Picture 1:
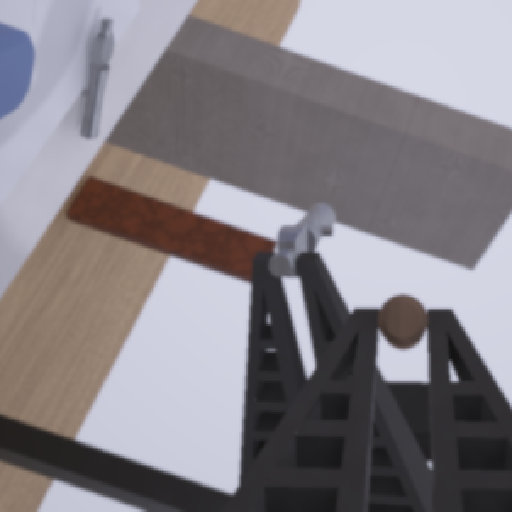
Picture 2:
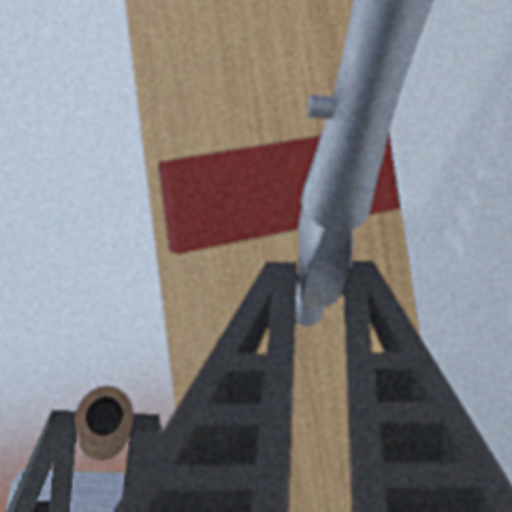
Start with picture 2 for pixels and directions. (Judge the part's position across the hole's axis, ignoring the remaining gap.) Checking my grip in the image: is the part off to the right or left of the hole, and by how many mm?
Right, 30 mm

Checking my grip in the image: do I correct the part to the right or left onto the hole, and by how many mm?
Left, 30 mm

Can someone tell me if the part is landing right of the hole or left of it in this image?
It's landing right of it.

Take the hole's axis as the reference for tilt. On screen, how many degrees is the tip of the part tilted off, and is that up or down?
20°, down

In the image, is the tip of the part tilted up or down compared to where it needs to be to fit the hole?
down

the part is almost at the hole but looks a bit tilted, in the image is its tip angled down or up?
its tip is angled down.

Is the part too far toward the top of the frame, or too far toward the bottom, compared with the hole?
Too far toward the top
